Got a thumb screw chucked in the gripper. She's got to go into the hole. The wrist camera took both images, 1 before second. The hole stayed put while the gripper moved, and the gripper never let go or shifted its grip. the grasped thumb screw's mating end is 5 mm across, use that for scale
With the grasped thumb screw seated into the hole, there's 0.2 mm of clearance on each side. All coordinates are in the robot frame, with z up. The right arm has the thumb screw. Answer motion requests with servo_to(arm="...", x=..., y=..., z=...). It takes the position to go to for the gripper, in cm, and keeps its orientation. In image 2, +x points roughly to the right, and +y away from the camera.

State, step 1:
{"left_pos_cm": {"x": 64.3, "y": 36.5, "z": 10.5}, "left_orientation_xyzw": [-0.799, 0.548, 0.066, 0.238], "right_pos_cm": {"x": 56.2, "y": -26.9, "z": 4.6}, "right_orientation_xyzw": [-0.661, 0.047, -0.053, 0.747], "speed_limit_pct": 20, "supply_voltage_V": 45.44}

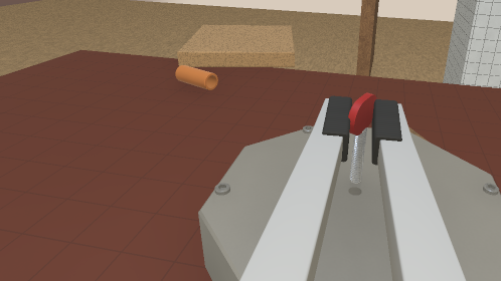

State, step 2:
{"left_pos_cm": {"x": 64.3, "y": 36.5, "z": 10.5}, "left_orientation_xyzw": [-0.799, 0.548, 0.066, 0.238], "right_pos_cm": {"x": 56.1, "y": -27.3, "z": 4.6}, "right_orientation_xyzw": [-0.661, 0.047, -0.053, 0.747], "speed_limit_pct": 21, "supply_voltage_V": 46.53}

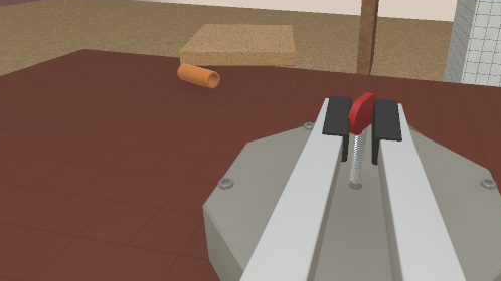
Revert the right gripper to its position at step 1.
servo_to(arm="right", x=56.2, y=-26.9, z=4.6)

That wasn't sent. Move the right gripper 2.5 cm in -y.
servo_to(arm="right", x=56.1, y=-29.8, z=4.6)

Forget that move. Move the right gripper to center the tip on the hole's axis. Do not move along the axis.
servo_to(arm="right", x=56.1, y=-27.4, z=4.6)
